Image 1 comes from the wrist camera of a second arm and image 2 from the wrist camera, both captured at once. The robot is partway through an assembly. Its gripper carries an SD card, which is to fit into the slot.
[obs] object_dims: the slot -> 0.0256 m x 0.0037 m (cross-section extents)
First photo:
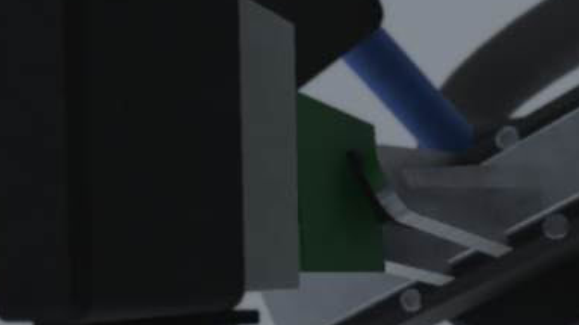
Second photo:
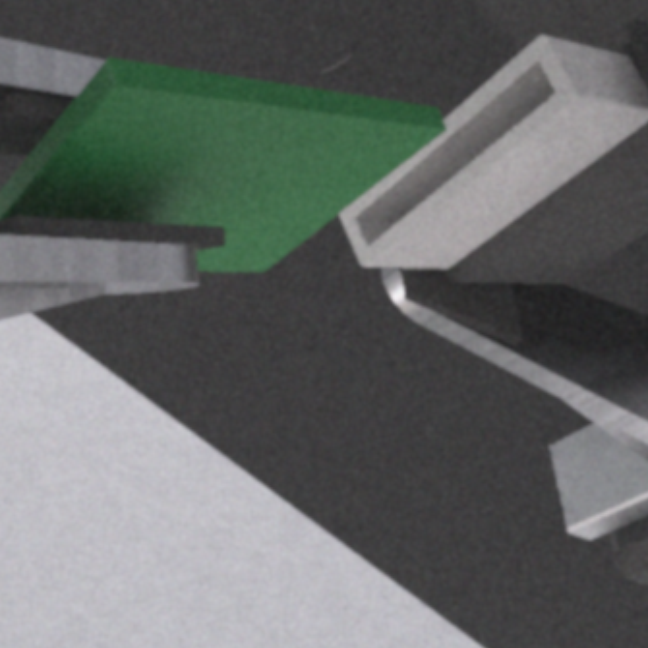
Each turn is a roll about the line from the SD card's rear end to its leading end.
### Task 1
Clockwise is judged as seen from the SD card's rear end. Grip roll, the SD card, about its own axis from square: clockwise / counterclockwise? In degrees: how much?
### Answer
Counterclockwise, 22 degrees
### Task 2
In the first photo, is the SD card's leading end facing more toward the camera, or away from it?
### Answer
Toward
